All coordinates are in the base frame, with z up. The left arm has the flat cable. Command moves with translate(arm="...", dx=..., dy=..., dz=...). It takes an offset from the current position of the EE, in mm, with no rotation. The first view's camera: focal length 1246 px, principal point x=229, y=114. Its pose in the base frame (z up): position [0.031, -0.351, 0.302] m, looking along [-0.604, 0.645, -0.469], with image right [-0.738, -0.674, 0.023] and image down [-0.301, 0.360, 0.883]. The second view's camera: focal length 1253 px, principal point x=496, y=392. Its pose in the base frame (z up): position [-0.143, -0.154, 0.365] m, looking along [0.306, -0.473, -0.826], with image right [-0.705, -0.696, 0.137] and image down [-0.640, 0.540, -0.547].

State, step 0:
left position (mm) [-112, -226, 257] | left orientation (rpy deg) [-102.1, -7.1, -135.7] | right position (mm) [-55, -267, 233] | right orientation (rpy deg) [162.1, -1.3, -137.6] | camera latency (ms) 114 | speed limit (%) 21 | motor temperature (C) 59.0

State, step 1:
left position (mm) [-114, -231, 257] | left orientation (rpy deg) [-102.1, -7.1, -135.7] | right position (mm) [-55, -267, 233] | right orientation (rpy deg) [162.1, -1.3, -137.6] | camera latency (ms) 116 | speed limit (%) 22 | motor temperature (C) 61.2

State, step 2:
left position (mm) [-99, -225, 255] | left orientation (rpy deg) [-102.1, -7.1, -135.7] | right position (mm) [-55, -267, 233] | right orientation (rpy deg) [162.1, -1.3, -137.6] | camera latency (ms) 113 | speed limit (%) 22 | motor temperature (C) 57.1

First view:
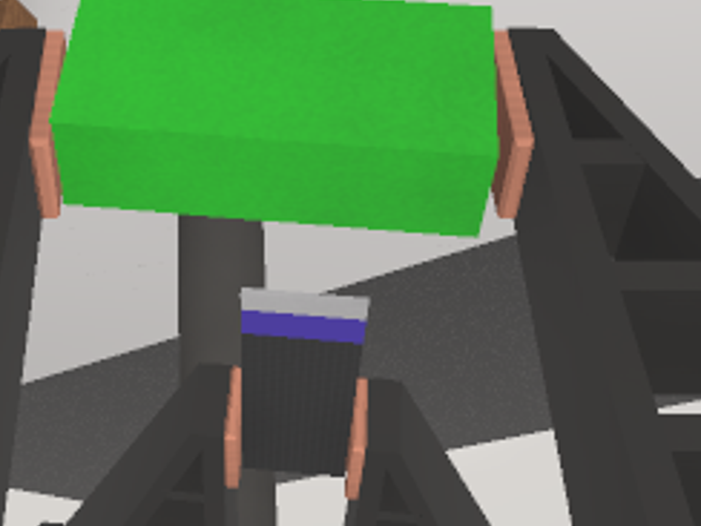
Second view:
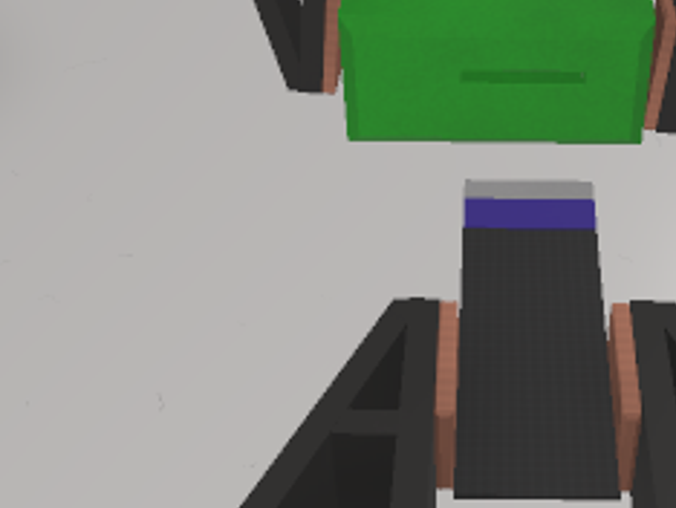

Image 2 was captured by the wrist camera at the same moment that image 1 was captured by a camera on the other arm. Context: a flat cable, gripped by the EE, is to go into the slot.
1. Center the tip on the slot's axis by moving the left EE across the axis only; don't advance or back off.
translate(arm="left", dx=0, dy=0, dz=0)

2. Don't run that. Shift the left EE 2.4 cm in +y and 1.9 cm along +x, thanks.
translate(arm="left", dx=19, dy=24, dz=0)
